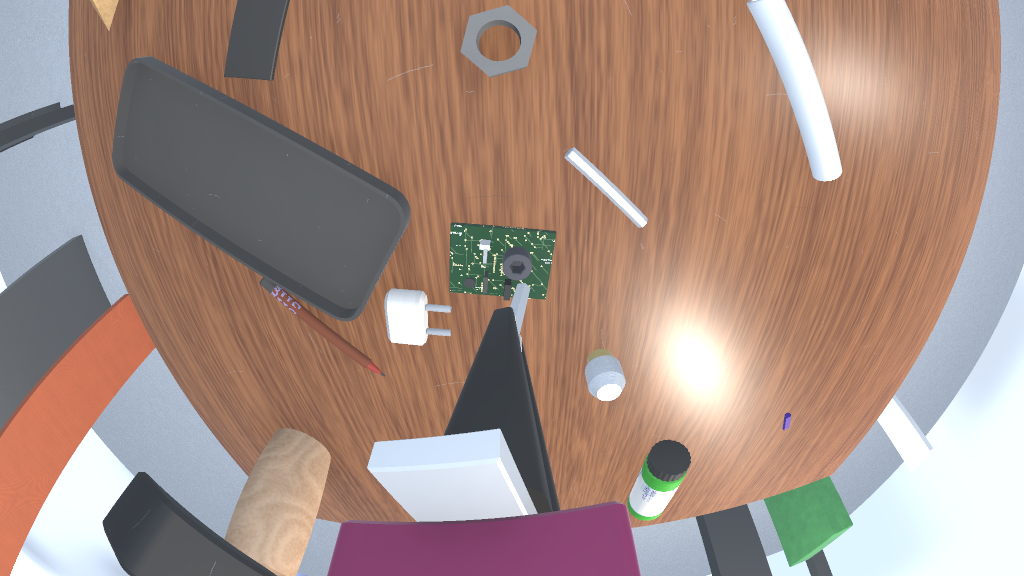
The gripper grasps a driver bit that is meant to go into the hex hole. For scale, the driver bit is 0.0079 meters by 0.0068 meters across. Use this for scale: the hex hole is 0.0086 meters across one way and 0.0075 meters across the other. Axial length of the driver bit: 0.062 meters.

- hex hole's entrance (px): [517, 267]
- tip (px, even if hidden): [522, 289]
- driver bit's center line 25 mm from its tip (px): [516, 312]
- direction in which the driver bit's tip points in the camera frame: [0.15, -0.43, 0.89]
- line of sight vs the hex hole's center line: 27.9°
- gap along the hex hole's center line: 25.6 mm
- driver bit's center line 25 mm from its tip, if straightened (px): [524, 317]
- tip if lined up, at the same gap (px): [517, 291]
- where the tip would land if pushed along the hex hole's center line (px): [521, 265]

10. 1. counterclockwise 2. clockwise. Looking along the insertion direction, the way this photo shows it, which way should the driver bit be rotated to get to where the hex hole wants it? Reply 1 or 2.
2

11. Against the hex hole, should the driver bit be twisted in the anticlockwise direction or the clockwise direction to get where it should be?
clockwise

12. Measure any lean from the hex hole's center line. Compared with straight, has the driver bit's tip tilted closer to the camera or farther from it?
Farther from the camera.

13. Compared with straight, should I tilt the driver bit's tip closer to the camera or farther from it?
Closer to the camera.

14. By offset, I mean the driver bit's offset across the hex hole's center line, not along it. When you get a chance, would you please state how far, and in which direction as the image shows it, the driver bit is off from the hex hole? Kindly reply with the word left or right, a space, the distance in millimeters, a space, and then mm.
right 2.5 mm

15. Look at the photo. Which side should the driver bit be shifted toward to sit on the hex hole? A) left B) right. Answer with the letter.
A

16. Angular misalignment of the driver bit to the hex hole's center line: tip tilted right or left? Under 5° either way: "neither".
right

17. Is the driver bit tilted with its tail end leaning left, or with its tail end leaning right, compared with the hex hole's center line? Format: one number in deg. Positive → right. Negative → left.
-8.0
